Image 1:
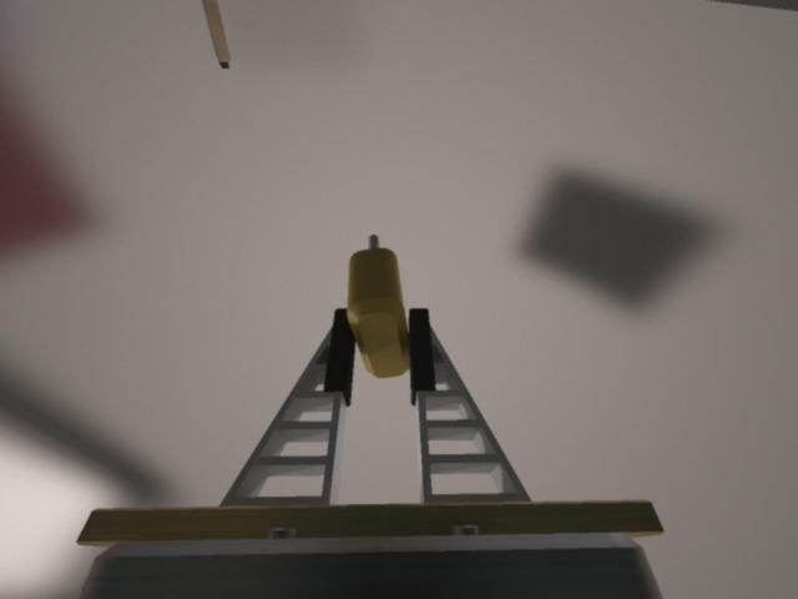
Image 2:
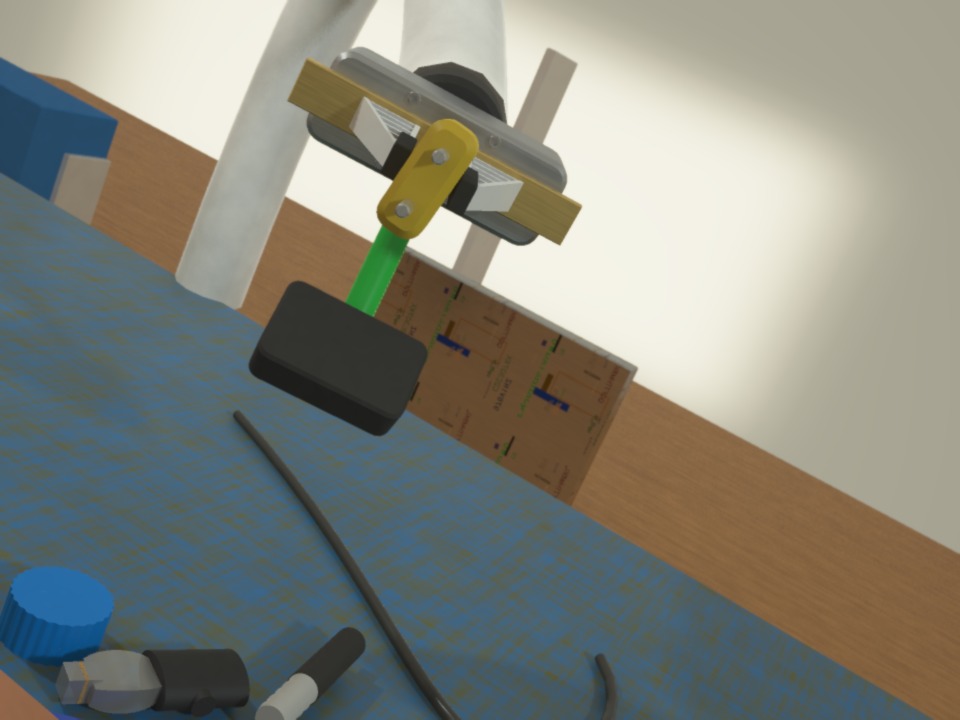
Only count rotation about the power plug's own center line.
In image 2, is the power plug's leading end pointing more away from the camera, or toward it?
toward
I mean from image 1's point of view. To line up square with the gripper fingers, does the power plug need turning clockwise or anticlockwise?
clockwise
